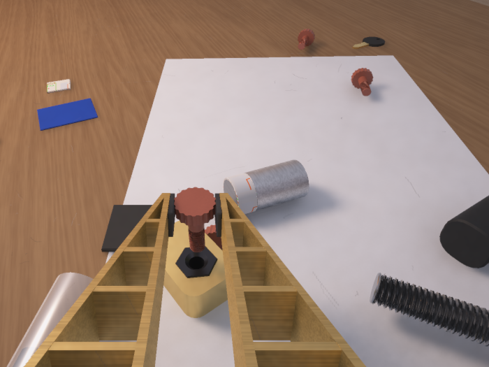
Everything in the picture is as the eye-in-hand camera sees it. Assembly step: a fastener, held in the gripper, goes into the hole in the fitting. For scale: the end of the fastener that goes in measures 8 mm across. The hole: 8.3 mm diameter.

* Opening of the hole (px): x=196, y=260
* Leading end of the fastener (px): x=197, y=246
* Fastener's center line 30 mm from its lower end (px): x=194, y=203
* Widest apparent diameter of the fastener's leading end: 15 px
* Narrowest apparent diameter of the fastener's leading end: 12 px
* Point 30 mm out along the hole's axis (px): x=193, y=220
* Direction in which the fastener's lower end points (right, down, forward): [0.04, 0.76, 0.65]
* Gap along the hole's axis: 1.1 cm
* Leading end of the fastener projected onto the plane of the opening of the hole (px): x=198, y=259
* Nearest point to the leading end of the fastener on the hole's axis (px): x=195, y=247
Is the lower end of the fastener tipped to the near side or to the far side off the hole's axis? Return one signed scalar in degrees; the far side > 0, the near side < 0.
0.0
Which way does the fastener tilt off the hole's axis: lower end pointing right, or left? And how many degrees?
0.0 degrees
